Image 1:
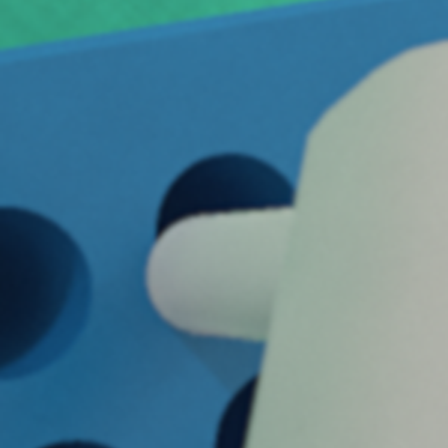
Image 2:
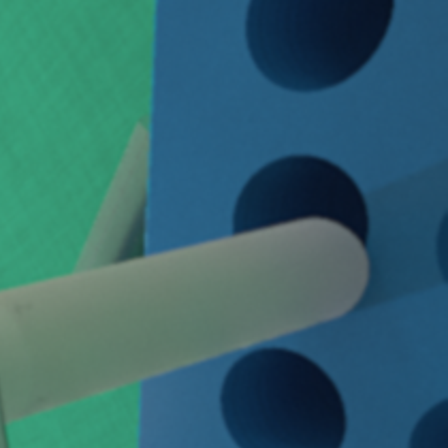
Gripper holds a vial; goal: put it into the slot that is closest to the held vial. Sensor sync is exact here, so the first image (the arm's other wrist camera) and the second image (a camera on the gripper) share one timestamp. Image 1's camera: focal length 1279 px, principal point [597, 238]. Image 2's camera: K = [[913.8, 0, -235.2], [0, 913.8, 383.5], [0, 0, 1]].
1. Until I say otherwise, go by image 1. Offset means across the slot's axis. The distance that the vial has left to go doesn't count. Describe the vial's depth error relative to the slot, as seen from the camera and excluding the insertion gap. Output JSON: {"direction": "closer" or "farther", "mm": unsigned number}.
{"direction": "closer", "mm": 2.8}
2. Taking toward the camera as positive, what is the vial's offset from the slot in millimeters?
2.8 mm
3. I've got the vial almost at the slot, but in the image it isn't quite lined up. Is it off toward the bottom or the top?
bottom
